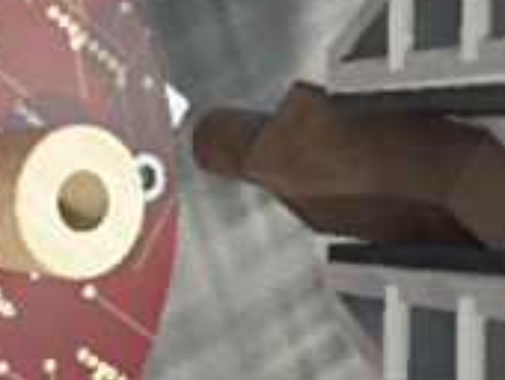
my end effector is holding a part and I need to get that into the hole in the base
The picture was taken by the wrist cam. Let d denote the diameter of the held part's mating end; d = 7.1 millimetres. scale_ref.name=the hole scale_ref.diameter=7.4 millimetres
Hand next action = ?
Tilt the part's tail end 8° up in the image and 4° away from the camera, pivoting on its tip. Shift the part 6.6 mm down in the image. Then slide it straight in.
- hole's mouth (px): (83, 201)
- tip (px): (219, 140)
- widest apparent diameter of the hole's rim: 64 px
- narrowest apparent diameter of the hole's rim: 53 px
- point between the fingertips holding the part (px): (396, 178)
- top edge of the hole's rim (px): (83, 169)
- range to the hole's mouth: 15.0 cm
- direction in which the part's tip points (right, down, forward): [-0.45, -0.15, 0.88]
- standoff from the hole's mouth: 23.6 mm
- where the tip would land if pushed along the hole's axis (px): (85, 144)
